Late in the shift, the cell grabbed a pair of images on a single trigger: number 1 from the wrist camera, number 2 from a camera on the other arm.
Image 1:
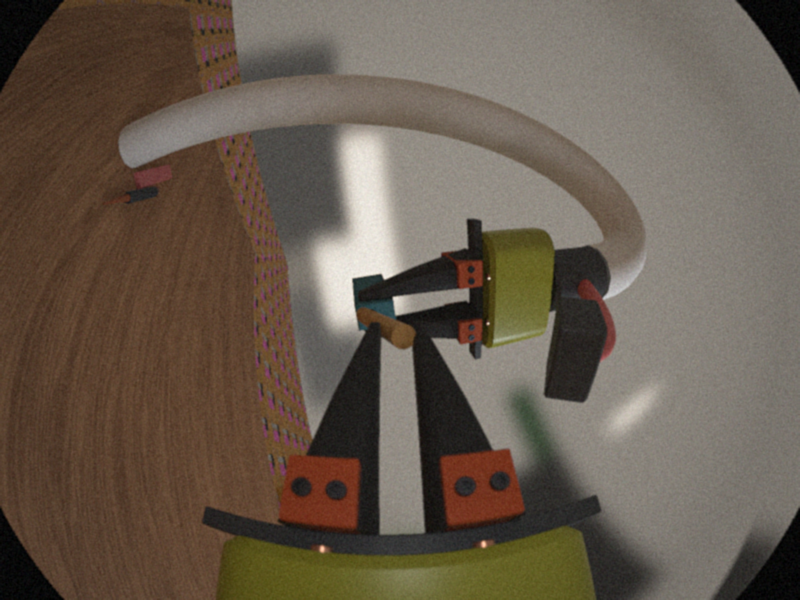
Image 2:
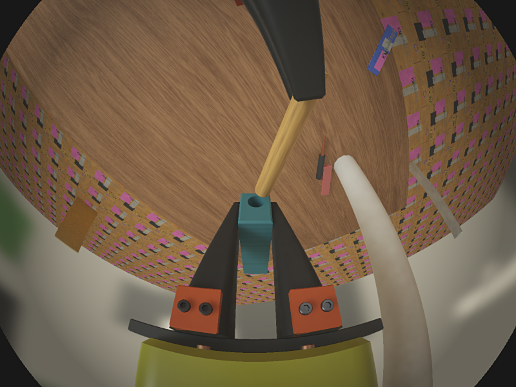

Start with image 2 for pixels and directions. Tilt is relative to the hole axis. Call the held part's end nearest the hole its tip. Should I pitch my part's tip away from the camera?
No.
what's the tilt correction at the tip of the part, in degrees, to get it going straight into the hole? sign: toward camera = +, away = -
+11°
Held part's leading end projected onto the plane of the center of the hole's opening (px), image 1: (362, 311)
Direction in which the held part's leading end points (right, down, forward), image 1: [-0.33, -0.06, 0.94]
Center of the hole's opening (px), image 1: (370, 316)
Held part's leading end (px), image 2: (262, 191)
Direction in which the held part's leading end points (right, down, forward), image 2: [-0.27, 0.62, 0.74]
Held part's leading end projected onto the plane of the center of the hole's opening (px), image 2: (262, 197)
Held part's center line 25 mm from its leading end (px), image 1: (372, 320)
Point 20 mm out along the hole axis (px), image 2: (256, 173)
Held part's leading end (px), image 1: (363, 314)
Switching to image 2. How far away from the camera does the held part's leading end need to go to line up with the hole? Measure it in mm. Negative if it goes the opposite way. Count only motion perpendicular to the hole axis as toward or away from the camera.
-4.2
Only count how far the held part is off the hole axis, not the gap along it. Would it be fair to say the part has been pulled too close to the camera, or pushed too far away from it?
pushed
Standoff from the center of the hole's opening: 4.9 mm
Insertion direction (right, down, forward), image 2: [-0.01, 0.78, 0.63]
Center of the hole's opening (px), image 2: (256, 201)
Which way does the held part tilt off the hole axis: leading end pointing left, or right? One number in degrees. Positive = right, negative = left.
-15
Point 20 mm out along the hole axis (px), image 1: (372, 329)
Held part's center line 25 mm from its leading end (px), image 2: (276, 160)
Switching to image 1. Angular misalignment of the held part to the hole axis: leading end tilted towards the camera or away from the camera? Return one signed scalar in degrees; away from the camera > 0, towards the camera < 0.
15
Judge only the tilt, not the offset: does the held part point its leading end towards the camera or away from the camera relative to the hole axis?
Away
